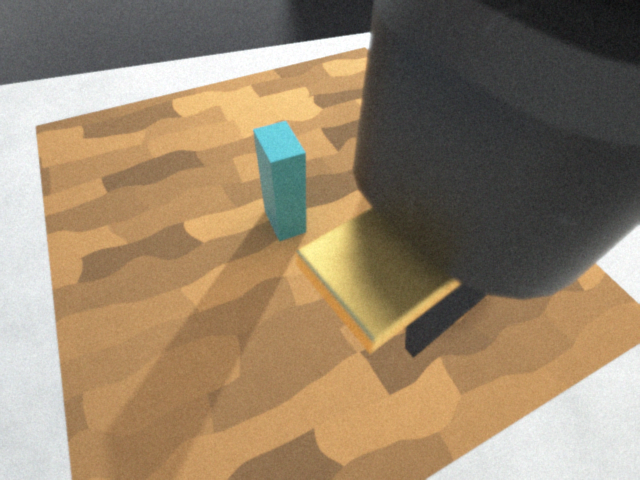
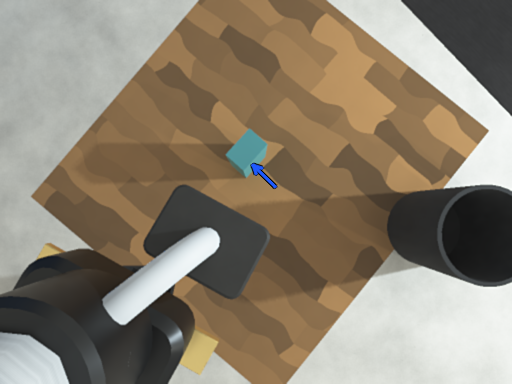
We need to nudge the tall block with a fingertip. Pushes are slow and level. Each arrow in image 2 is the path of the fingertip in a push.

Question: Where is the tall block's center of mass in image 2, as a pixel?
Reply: (247, 155)
